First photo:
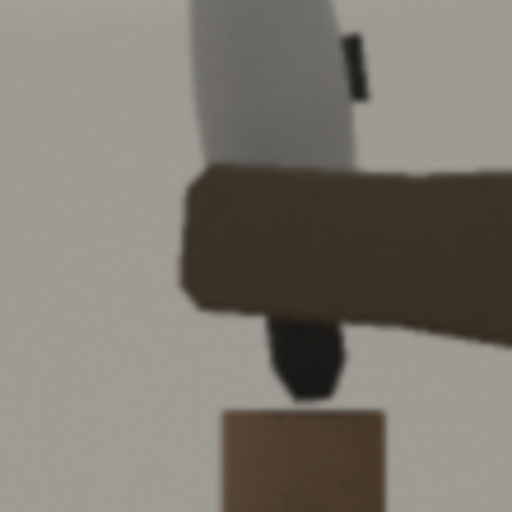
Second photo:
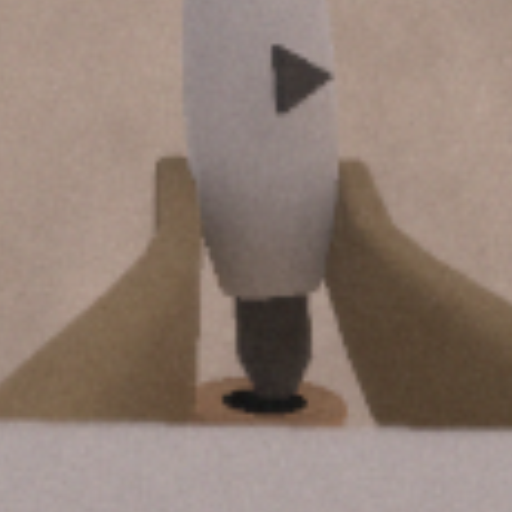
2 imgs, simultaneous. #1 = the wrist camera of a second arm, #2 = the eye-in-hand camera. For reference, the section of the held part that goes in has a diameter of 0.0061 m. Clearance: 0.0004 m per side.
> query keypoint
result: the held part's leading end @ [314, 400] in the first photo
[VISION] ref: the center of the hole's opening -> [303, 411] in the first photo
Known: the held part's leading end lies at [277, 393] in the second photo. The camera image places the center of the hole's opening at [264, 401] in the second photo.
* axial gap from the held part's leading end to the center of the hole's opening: 1 mm

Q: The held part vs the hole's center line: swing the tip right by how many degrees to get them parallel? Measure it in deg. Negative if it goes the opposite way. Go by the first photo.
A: -8

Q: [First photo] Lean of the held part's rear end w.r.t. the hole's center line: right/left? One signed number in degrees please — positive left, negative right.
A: 8
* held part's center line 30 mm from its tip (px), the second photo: [255, 20]
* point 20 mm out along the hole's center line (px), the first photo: [305, 159]
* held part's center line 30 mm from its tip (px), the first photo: [261, 23]
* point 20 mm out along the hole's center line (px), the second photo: [273, 159]
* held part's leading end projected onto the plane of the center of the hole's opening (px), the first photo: [314, 411]
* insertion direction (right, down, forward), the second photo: [-0.01, 0.97, 0.22]
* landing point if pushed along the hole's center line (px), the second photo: [276, 403]

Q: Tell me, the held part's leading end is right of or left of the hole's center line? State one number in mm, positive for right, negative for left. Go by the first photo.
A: 1

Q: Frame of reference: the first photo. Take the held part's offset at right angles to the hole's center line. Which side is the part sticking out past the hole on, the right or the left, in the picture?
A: right
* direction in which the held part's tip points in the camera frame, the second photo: [0.07, 0.99, 0.09]

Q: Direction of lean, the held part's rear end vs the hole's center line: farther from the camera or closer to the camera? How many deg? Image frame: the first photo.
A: closer, 2°

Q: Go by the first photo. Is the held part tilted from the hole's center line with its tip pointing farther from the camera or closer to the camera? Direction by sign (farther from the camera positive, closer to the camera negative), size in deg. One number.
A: 2
